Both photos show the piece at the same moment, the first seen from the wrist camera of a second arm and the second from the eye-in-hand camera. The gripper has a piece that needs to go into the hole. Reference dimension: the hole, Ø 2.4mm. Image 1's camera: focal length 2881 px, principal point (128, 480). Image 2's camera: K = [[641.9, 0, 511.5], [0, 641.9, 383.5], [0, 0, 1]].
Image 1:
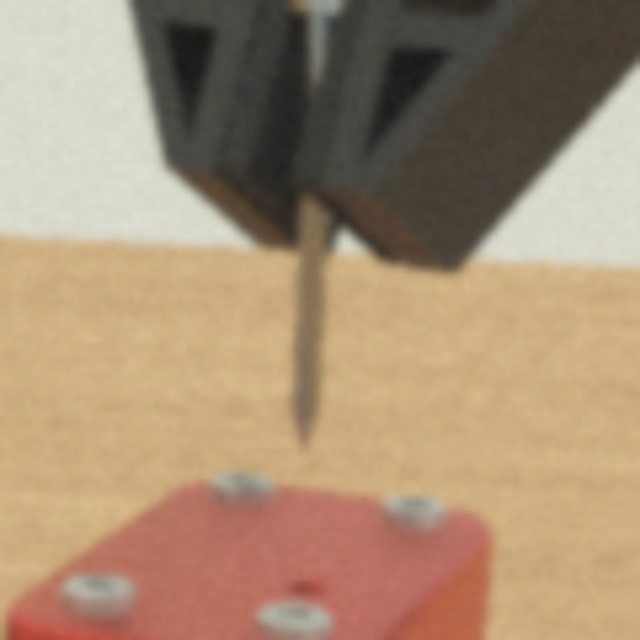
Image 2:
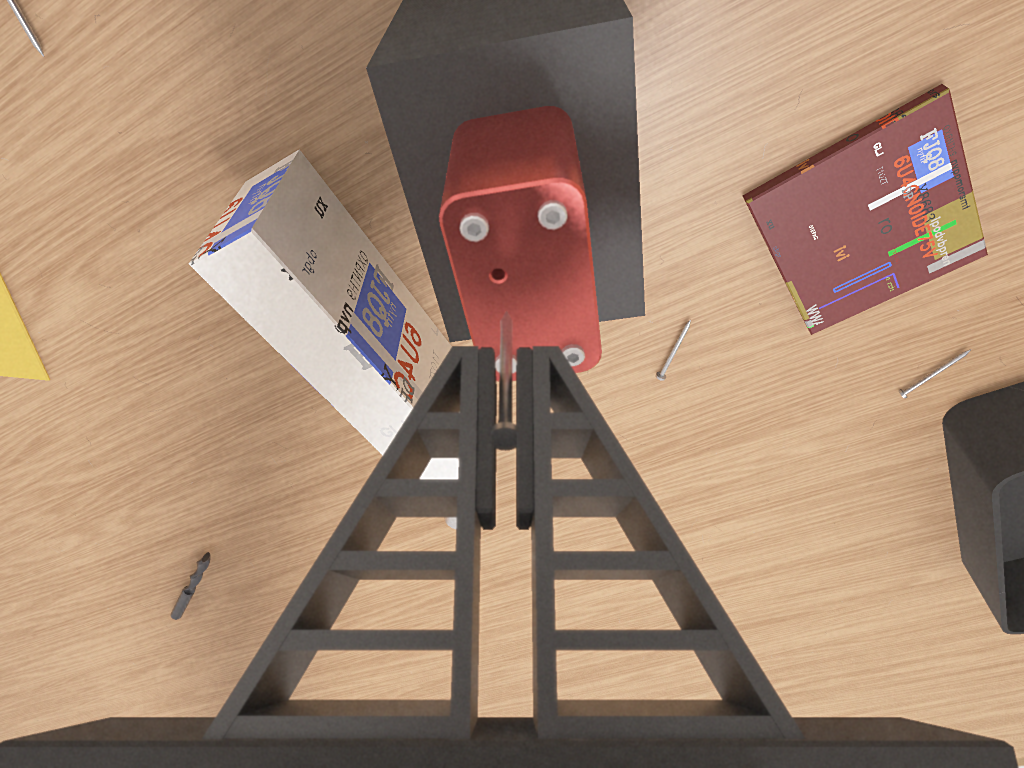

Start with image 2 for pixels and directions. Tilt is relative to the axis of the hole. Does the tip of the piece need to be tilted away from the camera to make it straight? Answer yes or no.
no
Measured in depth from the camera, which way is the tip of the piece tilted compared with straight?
Away from the camera
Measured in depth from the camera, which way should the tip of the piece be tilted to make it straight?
Toward the camera
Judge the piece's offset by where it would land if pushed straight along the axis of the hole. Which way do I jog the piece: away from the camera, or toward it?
toward
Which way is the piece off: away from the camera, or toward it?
away
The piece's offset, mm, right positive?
1.5 mm
